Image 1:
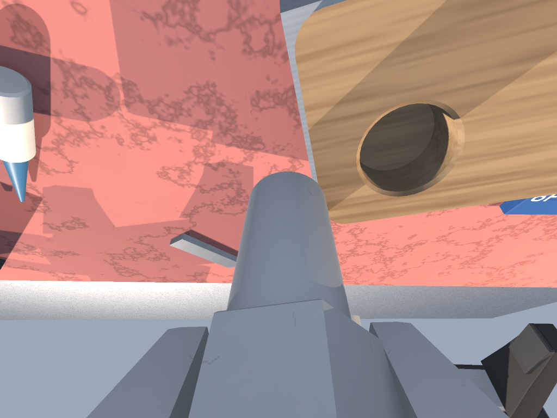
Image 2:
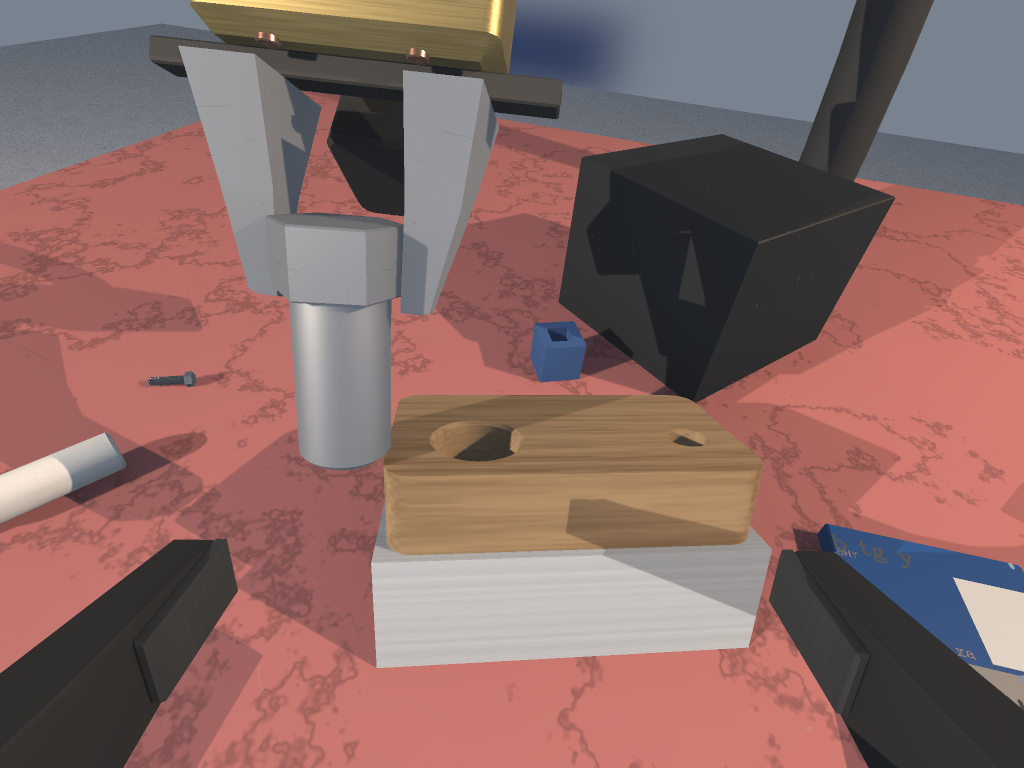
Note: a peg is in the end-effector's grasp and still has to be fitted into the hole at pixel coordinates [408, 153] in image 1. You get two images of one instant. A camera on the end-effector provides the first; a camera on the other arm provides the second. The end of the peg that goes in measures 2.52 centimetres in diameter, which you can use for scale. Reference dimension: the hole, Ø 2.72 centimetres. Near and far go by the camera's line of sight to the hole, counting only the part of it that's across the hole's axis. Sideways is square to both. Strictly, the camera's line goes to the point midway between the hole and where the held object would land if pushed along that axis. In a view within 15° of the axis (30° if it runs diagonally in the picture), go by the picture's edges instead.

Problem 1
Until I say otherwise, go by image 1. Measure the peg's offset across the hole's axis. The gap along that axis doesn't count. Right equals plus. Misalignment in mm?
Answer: -39 mm
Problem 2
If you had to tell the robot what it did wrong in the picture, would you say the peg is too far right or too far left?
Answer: I'd say it's too far left.
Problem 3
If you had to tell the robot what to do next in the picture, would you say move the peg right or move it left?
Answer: I'd say move it right.
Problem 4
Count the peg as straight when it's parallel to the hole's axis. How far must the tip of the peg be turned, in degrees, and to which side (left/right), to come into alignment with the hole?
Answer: 2 degrees, right
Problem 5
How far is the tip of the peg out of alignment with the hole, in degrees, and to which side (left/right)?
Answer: 2 degrees, left
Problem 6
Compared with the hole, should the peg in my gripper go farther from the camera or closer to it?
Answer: It should go closer to the camera.
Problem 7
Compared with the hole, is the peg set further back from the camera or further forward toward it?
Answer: Further back
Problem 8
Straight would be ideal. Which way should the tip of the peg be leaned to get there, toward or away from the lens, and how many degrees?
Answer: Away from the lens, 3°
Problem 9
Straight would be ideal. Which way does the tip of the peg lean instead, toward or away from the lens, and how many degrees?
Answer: Toward the lens, 3°
